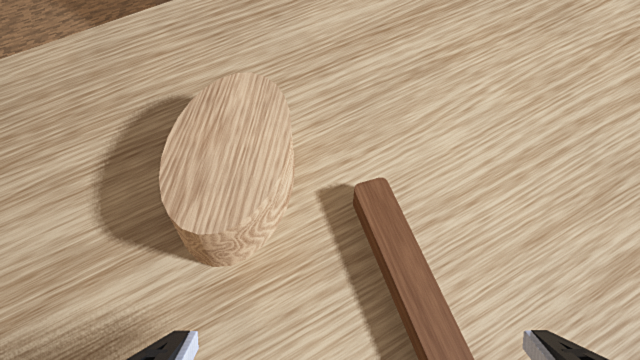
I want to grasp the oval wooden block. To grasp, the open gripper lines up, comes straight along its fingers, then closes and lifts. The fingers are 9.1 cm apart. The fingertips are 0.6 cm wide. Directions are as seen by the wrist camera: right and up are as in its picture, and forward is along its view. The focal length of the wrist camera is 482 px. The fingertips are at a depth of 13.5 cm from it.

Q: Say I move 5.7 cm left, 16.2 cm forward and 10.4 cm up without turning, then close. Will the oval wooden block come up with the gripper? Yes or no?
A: No

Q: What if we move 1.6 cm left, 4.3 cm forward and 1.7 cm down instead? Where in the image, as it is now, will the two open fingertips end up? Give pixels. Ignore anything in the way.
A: [183, 346] and [429, 346]

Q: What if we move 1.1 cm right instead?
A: [236, 339] and [560, 339]

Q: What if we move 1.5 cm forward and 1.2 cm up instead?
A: [210, 286] and [502, 285]

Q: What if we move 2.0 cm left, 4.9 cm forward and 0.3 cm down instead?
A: [178, 304] and [416, 304]

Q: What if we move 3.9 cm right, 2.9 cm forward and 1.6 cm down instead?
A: [334, 359] and [601, 359]

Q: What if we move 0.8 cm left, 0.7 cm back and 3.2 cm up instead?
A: [163, 229] and [505, 228]

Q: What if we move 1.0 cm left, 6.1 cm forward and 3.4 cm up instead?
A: [210, 206] and [433, 205]
